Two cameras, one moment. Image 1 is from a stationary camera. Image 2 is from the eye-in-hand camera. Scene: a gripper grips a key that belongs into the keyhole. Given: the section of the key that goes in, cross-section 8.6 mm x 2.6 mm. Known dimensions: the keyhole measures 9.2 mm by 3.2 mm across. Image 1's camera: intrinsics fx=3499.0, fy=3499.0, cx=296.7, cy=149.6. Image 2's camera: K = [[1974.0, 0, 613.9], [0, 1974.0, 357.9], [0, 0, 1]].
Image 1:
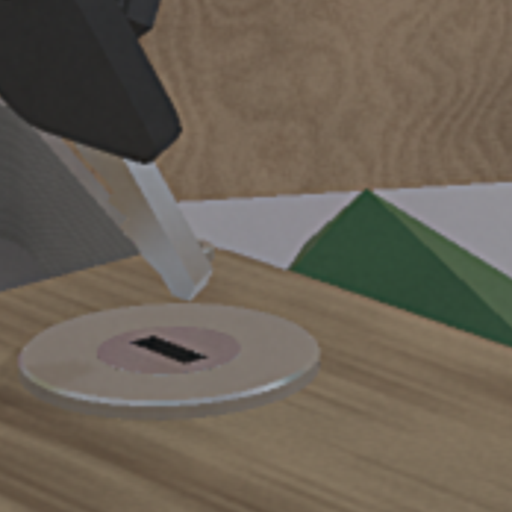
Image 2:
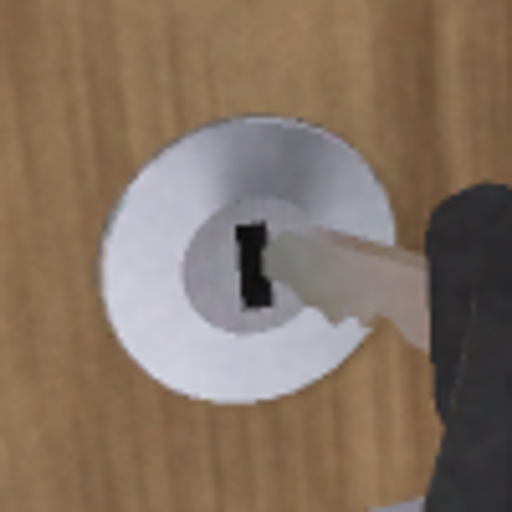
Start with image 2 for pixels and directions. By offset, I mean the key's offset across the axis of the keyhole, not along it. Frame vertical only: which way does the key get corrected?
Toward the bottom
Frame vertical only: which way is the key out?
Toward the top
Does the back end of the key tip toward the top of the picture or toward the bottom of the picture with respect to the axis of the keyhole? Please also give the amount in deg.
0°
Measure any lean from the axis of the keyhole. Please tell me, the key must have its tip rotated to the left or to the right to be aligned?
To the right.
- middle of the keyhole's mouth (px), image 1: (168, 350)
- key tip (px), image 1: (189, 289)
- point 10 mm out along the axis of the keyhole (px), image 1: (165, 255)
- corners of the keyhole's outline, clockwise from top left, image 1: (128, 342), (153, 335), (209, 357), (184, 364)
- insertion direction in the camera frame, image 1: [0.02, 0.96, 0.28]
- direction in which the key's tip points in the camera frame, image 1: [0.39, 0.74, 0.54]
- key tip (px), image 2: (273, 260)
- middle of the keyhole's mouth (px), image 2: (254, 266)
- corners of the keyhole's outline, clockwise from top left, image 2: (235, 226), (266, 220), (273, 305), (242, 311)
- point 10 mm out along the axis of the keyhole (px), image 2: (286, 304)
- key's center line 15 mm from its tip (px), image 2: (394, 296)
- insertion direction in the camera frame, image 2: [-0.44, -0.40, 0.80]
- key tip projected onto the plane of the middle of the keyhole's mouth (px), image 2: (250, 233)
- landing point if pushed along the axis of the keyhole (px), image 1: (191, 358)
